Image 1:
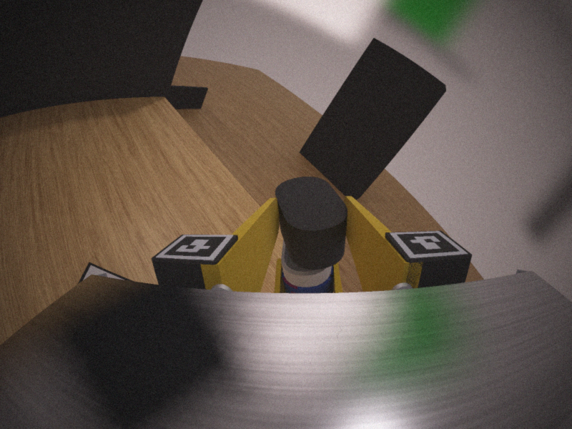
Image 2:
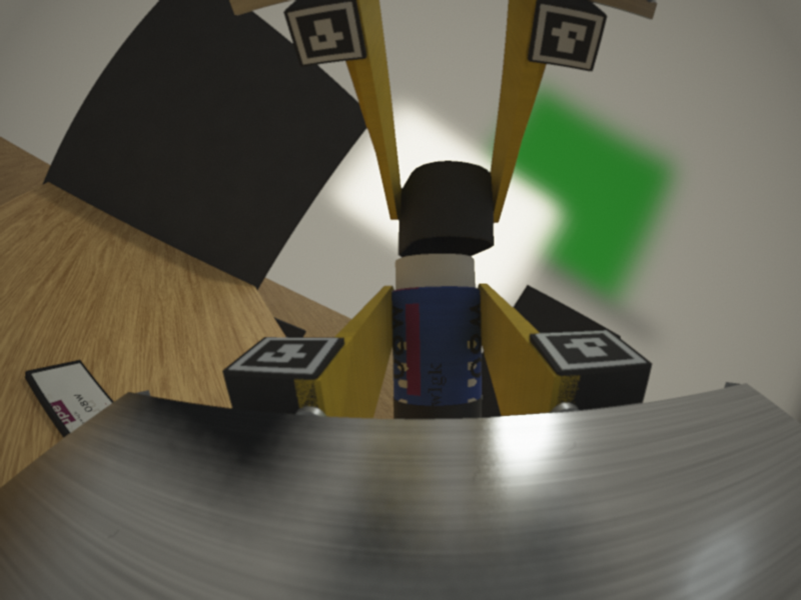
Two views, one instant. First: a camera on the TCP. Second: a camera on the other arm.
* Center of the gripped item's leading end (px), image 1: x=310, y=237
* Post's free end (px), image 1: x=306, y=244
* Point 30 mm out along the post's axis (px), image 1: x=301, y=206
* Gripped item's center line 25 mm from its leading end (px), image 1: x=309, y=204
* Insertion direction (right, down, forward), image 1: [0.14, 0.78, 0.61]
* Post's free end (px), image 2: x=435, y=265
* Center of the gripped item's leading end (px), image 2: x=442, y=250
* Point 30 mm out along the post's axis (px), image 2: x=432, y=196
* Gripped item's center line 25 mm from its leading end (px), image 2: x=442, y=194
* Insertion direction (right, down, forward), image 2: [0.02, 1.00, -0.05]
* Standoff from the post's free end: 6 mm
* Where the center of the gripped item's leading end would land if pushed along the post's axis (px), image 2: x=443, y=265
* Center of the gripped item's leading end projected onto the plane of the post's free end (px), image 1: x=311, y=244

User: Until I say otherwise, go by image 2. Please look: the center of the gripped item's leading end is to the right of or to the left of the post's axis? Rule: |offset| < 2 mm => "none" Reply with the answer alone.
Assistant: Right

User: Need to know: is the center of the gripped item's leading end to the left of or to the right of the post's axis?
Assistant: Right

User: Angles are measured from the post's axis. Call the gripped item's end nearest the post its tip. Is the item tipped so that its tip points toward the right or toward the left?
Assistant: Its tip points toward the left.

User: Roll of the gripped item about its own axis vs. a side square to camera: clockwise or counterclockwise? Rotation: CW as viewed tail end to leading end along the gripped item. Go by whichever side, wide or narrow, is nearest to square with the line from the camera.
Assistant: Counterclockwise

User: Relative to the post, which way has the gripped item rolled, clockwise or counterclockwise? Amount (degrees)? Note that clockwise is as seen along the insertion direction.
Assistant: Counterclockwise, 18°

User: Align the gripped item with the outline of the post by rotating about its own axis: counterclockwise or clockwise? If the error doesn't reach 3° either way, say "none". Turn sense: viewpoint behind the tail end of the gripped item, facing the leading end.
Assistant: Clockwise

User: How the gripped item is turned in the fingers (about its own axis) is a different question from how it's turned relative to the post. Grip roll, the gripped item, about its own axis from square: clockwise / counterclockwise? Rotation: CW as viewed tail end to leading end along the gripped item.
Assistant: Counterclockwise
